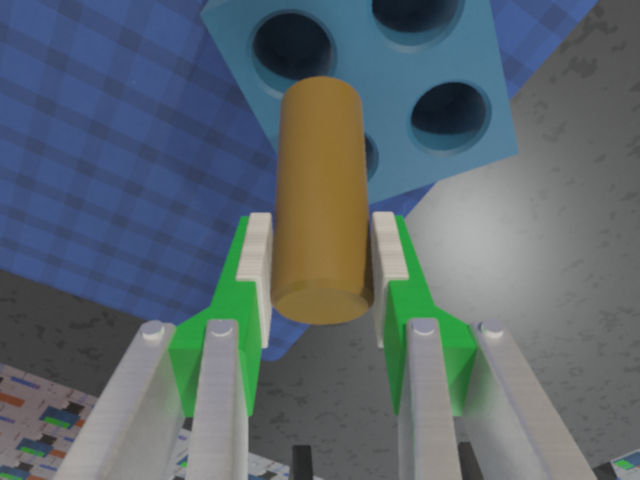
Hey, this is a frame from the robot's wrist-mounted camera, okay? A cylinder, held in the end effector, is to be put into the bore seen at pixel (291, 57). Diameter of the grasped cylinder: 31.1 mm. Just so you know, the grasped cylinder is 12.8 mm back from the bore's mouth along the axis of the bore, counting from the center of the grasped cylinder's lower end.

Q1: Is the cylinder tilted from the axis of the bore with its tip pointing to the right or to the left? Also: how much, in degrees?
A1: Left, 1 degree
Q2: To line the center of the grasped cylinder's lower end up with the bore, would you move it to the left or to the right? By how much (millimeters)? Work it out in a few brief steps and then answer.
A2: Tip at (321, 105), bore at (291, 57)
Gap along the axis ≈ 12.8 mm
Pushed straight in, it lands at (321, 91)
Its miss has a component of 31.2 px to the right
Scale that way ≈ 2.55 px/mm
Offset = 31.2 / 2.55 = 12.2 mm
Answer: Left, 12.2 mm
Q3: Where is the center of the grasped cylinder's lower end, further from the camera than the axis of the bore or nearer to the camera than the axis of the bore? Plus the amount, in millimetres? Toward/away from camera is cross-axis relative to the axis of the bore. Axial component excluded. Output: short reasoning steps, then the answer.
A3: Tip at (321, 105), bore at (291, 57)
Gap along the axis ≈ 12.8 mm
Pushed straight in, it lands at (321, 91)
Its miss has a component of 31.7 px further from the camera
Scale that way ≈ 2.49 px/mm
Offset = 31.7 / 2.49 = 12.7 mm
Answer: Further, 12.7 mm
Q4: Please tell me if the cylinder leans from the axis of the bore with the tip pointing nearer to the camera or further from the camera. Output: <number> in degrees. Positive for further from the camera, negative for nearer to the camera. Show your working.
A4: If it were straight, the cylinder would be seen about 25° from end-on
It's seen about 44° from end-on
Its rear end leans 44 - 25 = 19° further from the camera, so its tip points nearer to the camera
Answer: -19
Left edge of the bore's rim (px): (250, 55)
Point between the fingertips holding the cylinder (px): (321, 246)
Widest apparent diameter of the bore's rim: 83 px
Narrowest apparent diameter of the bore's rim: 80 px
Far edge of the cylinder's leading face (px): (318, 130)
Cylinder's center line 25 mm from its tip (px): (321, 155)
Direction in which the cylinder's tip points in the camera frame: [0.00, -0.86, 0.51]
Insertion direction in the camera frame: [0.00, -0.64, 0.77]
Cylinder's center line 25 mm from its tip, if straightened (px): (321, 136)
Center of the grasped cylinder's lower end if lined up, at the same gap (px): (290, 70)
